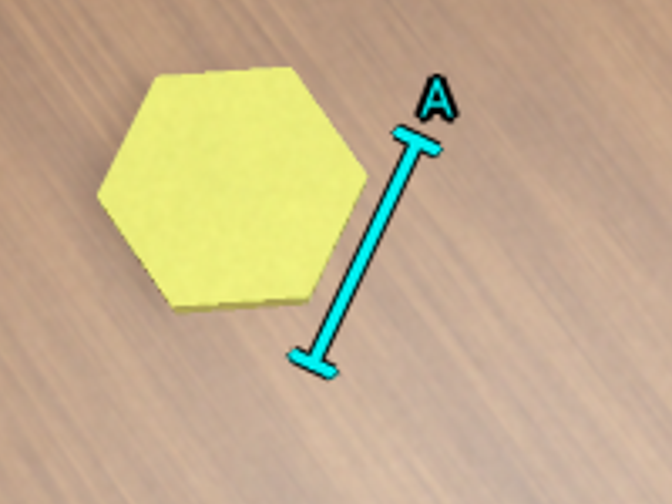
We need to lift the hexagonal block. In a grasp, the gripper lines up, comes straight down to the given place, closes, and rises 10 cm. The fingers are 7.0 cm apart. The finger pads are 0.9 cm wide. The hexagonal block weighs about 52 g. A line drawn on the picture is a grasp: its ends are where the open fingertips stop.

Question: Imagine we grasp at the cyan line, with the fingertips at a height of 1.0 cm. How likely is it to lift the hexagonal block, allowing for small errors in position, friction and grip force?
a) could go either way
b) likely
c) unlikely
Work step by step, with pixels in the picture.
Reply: Open fingertips: (312, 363) and (417, 141)
Way in: clear.
Between the pads: nothing. They close 0.4 cm to the side of it.
Answer: c
